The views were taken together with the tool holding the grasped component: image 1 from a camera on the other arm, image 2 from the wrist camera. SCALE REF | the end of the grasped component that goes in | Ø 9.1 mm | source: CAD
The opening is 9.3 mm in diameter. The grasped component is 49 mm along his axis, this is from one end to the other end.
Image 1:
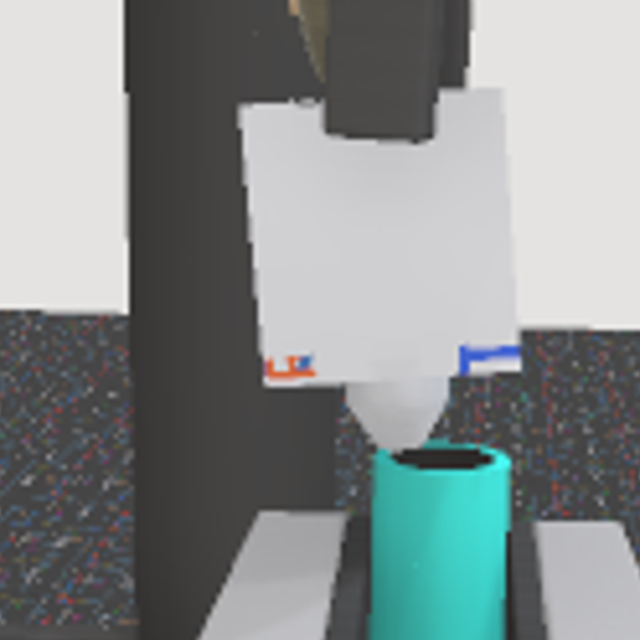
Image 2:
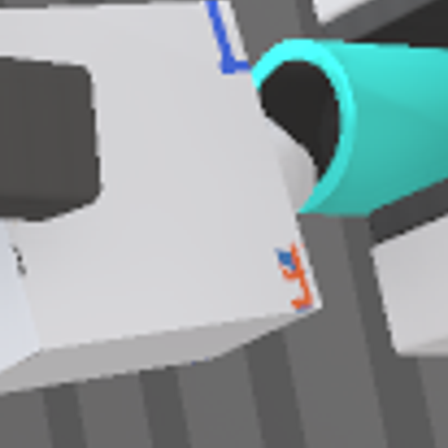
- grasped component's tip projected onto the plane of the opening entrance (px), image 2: [305, 175]
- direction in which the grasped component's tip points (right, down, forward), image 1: [0.07, 0.99, 0.15]
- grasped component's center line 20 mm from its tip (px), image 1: [383, 216]
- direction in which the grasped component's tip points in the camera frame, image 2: [0.81, -0.14, 0.57]
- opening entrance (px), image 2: [293, 126]
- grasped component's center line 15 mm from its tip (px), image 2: [128, 192]
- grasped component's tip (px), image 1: [401, 444]
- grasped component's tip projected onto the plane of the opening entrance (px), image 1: [401, 456]
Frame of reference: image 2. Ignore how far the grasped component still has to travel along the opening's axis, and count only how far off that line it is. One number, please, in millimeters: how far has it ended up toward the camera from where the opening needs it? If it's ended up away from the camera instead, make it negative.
+1.4 mm
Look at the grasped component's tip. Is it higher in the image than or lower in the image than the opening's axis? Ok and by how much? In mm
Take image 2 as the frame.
lower, 3.3 mm
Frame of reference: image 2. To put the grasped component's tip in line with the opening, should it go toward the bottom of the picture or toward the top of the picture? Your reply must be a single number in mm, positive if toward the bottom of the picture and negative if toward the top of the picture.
-3.3
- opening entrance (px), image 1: [442, 457]
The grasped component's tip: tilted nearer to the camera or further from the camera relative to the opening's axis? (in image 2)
further
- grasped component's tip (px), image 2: [293, 175]
